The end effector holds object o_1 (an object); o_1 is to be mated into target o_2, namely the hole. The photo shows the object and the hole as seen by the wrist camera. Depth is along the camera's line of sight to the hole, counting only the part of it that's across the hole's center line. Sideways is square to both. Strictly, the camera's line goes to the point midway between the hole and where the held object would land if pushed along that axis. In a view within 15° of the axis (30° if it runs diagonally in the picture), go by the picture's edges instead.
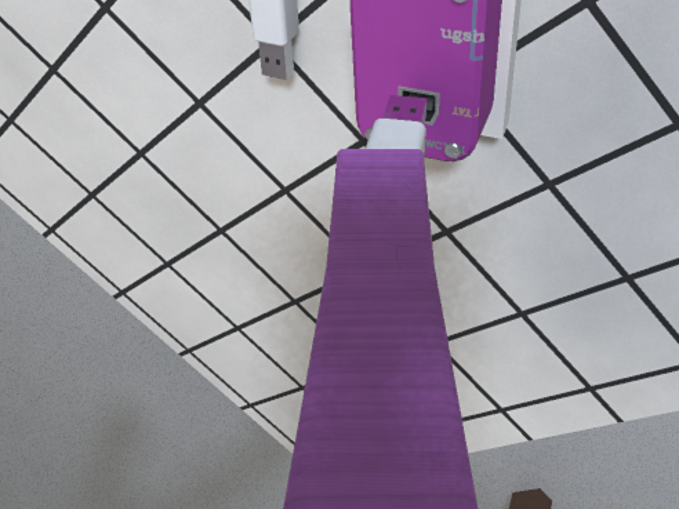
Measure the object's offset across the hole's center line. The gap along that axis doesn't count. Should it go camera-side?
No.
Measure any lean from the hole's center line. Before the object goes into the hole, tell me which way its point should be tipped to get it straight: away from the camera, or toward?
Toward
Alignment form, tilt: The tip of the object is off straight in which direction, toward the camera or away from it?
The tip is off straight by 6° away from the camera.
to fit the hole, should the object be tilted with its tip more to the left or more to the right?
right
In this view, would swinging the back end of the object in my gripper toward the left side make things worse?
No
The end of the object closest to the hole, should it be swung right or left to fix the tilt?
It should be swung right.
